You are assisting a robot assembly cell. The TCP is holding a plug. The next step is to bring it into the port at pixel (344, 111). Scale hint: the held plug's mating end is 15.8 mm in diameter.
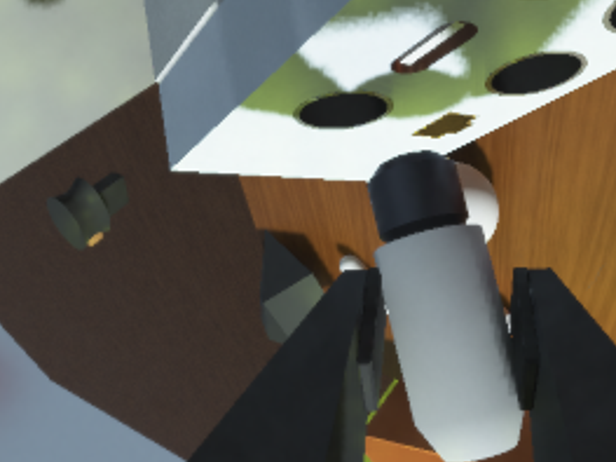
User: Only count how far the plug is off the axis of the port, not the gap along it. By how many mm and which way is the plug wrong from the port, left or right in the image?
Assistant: 10 mm right
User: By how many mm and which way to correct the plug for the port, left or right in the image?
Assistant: 10 mm left
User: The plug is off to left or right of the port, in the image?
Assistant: Right
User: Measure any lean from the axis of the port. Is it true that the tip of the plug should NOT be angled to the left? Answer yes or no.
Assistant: yes
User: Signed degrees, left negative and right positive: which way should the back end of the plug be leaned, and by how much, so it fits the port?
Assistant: -4.9°
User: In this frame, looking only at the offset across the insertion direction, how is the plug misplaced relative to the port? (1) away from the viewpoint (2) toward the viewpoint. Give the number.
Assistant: 2
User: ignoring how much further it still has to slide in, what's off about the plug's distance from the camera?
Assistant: it's too close
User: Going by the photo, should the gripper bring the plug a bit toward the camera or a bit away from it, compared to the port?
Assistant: A bit away from the camera, 8 mm.
